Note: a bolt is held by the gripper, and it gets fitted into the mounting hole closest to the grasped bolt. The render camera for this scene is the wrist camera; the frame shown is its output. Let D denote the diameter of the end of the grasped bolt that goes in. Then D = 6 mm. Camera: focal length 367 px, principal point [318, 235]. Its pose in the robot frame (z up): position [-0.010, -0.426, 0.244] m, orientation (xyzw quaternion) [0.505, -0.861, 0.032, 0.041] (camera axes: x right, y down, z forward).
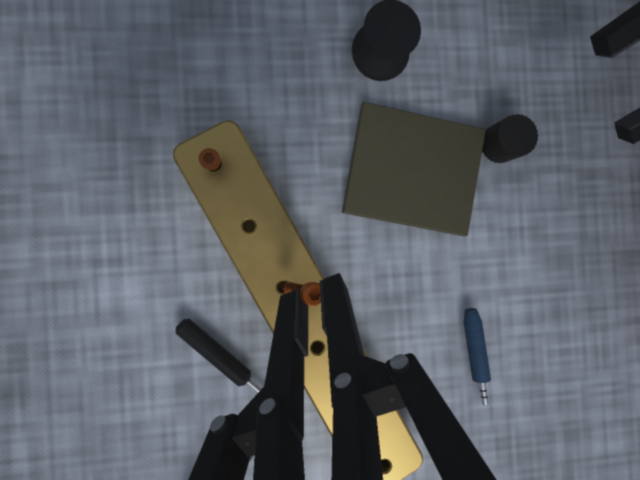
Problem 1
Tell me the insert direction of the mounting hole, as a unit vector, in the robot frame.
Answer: [0.00, 0.00, -1.00]

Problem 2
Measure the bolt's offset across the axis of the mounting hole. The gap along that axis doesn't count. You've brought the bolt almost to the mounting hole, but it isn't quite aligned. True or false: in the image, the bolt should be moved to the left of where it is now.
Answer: True

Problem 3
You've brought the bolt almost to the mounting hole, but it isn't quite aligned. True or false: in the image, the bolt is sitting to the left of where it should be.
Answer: False

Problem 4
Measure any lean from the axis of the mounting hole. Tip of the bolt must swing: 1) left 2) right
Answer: 2

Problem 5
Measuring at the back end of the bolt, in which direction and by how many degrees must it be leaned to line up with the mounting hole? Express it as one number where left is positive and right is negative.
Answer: +18.9°

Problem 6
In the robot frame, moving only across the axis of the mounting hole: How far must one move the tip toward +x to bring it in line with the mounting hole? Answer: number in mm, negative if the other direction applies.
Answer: +1

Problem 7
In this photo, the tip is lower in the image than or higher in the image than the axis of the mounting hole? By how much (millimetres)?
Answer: 1 mm higher

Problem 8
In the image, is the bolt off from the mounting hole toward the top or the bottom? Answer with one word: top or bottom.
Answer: top

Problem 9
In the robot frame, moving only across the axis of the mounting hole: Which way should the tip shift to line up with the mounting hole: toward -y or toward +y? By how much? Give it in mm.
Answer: 3 mm +y

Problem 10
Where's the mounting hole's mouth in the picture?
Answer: [283, 287]

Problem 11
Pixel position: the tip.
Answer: [289, 288]

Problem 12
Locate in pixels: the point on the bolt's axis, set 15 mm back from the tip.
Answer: [301, 291]

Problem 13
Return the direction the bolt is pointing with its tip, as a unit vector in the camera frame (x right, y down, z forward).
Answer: [-0.42, 0.05, 0.91]

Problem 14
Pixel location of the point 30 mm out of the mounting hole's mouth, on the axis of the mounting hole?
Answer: [284, 296]

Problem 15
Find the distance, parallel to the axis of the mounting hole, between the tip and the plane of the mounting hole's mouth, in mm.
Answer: Hard to tell from nearly end-on: roughly 6 to 25 mm. A side view would help.

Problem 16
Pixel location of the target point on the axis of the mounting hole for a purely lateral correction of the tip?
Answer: [283, 290]

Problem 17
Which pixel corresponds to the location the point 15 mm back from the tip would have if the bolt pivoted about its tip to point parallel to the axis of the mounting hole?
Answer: [290, 293]

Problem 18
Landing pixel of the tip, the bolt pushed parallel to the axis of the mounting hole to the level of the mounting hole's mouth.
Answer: [288, 285]
